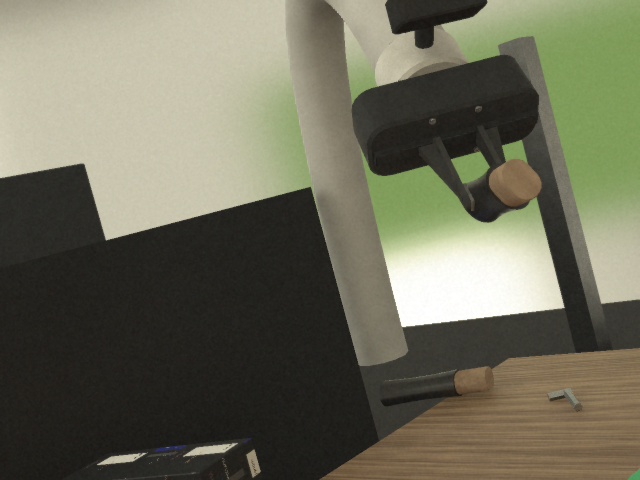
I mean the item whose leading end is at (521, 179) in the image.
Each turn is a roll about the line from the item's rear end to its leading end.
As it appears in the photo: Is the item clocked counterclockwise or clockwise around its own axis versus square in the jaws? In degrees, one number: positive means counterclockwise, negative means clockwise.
+27
